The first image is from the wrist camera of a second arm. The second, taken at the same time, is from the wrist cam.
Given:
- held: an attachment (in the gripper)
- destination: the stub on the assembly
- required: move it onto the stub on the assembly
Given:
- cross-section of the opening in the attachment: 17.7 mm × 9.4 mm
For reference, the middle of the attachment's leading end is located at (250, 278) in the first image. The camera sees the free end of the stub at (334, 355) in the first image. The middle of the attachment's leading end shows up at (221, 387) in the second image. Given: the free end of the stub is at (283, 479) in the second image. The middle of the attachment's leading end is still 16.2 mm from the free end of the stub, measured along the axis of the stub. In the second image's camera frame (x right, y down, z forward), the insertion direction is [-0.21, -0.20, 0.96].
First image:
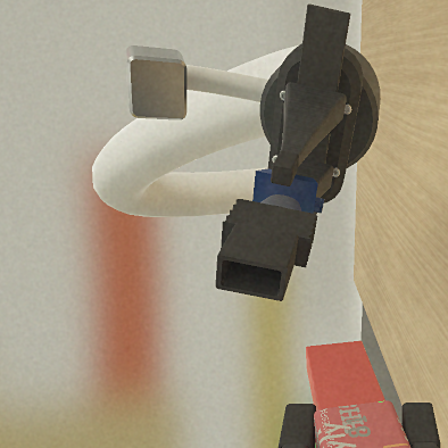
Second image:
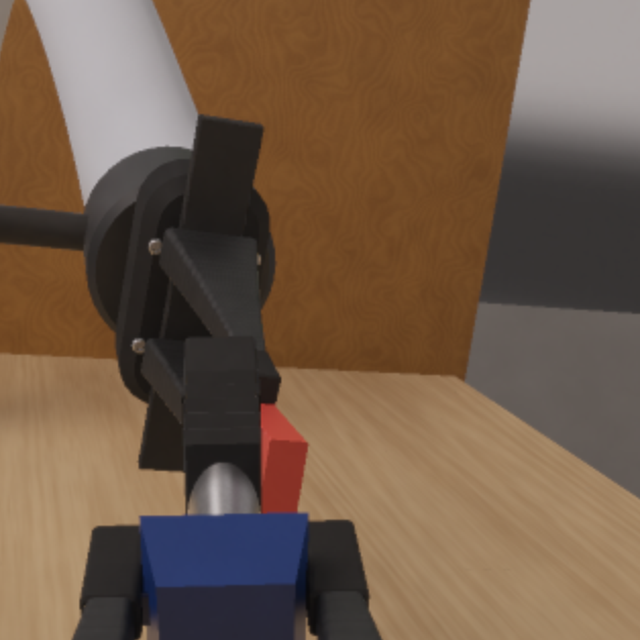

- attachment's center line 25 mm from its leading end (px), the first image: (267, 239)
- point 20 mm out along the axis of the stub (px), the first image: (325, 324)
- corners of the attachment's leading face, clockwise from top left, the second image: (184, 337), (255, 335), (255, 436), (188, 437)
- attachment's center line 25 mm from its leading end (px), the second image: (222, 463)
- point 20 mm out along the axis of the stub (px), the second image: (310, 516)
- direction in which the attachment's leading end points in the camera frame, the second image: [-0.02, -0.42, 0.91]
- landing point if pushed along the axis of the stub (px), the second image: (205, 366)
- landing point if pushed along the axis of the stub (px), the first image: (251, 301)
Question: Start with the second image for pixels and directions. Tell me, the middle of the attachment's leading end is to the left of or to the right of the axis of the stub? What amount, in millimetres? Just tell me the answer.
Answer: 16.4 mm left
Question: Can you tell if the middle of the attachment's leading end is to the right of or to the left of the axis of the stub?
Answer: left
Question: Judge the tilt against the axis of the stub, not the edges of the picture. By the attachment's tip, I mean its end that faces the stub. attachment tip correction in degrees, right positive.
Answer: -10.5
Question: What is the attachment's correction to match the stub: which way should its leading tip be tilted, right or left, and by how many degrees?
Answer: Left, 10.5 degrees
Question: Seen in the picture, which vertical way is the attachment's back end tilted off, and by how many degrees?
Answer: Down, 13.0°
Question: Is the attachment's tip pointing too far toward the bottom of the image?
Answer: No
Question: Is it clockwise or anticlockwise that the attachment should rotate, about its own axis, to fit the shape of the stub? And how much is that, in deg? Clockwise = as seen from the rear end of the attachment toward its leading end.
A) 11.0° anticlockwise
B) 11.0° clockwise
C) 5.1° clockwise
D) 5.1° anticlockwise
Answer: B
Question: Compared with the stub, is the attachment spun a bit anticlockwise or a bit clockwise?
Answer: anticlockwise
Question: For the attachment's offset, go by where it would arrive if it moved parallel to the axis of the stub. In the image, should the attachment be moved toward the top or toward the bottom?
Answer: Bottom
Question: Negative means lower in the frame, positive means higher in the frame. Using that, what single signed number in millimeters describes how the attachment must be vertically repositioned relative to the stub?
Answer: -25.1 mm
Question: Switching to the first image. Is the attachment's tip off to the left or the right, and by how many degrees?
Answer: The left, 15.3°
